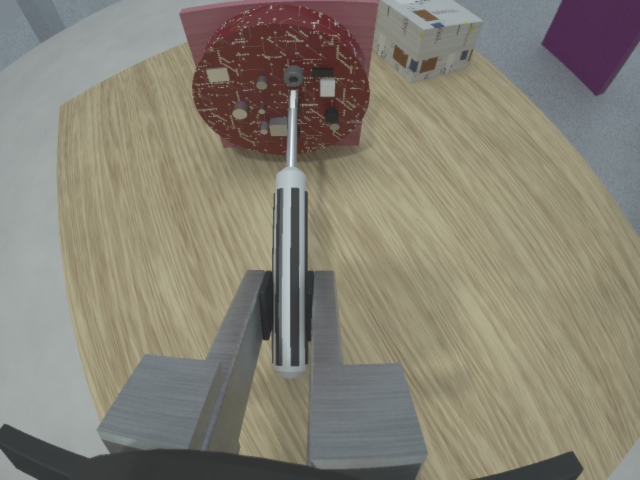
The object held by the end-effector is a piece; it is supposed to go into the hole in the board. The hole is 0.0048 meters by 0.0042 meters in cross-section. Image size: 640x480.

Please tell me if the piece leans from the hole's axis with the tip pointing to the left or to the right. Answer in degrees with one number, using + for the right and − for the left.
-1.9
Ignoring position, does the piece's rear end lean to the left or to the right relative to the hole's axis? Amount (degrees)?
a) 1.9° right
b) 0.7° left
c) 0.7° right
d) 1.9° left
a
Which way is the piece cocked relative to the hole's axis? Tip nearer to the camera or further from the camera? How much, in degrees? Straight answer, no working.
nearer, 12.1°
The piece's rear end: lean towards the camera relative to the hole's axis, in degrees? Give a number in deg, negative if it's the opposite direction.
-12.1
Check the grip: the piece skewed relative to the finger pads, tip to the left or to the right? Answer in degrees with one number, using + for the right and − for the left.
-0.5
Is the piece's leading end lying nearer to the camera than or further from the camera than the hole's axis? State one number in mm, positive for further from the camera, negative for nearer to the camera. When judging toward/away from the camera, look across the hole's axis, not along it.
0.1
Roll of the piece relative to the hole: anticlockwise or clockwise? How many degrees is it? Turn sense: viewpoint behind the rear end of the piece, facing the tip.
Unclear from this view: somewhere between 13.0° clockwise and 23.0° anticlockwise. A closer look or another angle would help.
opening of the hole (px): (293, 80)
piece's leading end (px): (293, 92)
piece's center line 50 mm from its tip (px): (290, 197)
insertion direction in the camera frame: [0.00, -0.91, 0.41]
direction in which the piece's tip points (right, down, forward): [-0.01, -0.98, 0.21]
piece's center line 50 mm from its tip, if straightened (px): (287, 184)
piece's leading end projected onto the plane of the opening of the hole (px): (294, 80)
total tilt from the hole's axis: 12.3°
